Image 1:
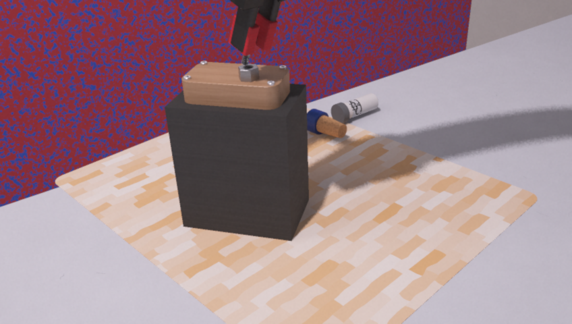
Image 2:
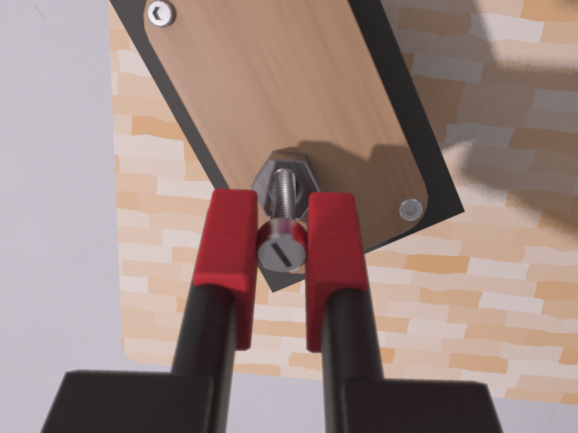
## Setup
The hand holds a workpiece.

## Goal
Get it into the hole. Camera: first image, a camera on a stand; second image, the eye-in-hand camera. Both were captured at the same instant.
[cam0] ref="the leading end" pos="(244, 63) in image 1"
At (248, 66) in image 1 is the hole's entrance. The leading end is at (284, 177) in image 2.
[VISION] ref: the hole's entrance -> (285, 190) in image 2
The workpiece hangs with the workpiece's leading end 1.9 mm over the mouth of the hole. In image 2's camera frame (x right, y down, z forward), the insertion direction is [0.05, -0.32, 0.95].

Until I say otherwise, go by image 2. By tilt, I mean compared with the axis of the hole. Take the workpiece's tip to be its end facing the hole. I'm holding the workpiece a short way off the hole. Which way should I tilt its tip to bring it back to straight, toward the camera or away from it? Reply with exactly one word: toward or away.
away
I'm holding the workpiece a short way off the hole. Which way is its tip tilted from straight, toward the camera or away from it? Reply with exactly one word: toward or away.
toward
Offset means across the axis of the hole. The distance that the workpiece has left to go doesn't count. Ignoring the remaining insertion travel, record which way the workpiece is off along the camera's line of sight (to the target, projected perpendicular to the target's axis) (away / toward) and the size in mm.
Toward, 3 mm
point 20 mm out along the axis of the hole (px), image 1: (246, 40)
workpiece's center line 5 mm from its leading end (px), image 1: (245, 57)
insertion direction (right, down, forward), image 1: [0.04, 0.87, 0.49]
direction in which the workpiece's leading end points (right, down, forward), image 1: [-0.25, 0.73, 0.64]
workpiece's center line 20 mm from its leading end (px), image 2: (282, 239)
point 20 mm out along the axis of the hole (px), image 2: (279, 219)
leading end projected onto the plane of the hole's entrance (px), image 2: (284, 175)
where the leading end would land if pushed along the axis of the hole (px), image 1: (244, 66)
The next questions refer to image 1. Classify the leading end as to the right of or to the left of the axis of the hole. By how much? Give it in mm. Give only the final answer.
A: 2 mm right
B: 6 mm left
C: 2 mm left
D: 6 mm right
C
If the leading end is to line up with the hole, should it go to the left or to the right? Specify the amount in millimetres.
right, 2 mm
